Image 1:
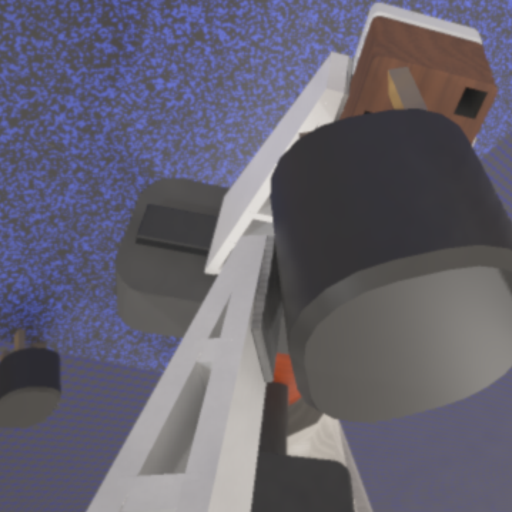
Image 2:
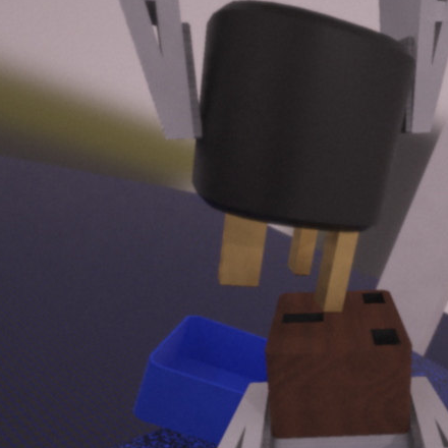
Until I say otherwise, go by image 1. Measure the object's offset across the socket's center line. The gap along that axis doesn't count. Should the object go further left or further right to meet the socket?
right
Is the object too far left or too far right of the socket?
left
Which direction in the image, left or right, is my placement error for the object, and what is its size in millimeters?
Left, 12.8 mm
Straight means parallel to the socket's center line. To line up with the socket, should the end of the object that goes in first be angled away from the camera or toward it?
away
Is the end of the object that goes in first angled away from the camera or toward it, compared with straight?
toward
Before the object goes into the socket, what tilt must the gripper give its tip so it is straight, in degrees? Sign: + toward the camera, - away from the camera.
-4°
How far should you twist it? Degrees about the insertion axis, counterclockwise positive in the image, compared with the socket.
-20
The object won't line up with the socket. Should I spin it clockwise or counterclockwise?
Spin it 20° clockwise.
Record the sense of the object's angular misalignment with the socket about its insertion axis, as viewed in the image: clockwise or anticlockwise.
anticlockwise
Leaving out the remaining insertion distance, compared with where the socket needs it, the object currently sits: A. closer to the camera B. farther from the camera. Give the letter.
A
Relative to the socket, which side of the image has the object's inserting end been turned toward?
Left
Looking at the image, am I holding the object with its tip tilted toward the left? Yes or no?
Yes
